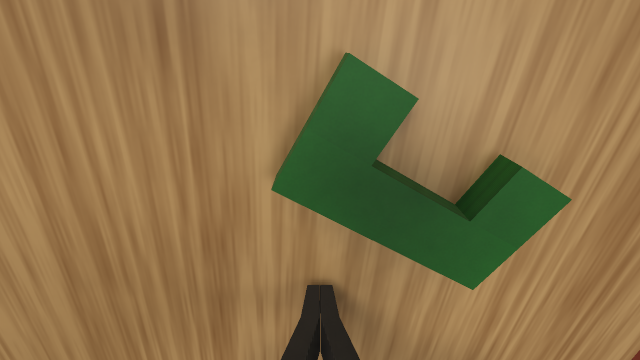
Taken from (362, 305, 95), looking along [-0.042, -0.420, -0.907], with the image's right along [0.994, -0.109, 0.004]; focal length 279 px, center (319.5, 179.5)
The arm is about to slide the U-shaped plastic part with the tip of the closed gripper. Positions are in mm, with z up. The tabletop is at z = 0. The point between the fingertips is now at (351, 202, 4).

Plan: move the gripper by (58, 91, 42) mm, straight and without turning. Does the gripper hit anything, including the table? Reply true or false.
false

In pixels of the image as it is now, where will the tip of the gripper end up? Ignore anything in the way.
(602, 93)

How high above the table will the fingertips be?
46 mm
